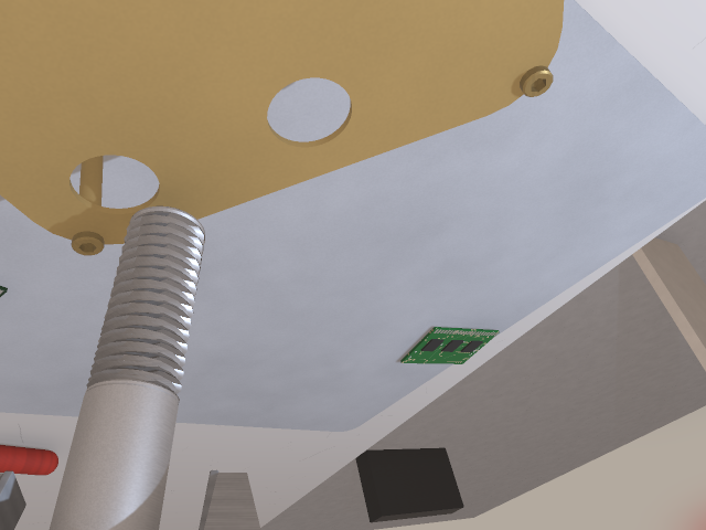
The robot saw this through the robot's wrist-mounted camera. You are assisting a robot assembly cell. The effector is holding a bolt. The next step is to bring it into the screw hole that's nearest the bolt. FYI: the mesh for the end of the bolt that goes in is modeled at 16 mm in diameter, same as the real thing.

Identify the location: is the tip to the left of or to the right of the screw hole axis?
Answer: Right
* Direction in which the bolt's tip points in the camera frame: [-0.02, -0.82, 0.58]
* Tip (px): [168, 228]
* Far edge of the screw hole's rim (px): [117, 214]
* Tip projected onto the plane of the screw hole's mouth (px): [166, 200]
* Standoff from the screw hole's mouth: 8 mm

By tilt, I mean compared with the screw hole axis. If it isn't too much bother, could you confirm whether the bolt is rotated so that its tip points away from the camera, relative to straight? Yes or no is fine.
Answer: No

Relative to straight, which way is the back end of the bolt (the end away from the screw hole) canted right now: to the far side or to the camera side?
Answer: Far side

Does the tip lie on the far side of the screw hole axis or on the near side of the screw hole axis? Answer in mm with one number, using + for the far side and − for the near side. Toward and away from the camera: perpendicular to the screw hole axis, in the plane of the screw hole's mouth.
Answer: 4
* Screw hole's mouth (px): [115, 186]

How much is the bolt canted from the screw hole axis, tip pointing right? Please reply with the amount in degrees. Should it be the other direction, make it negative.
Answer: 11
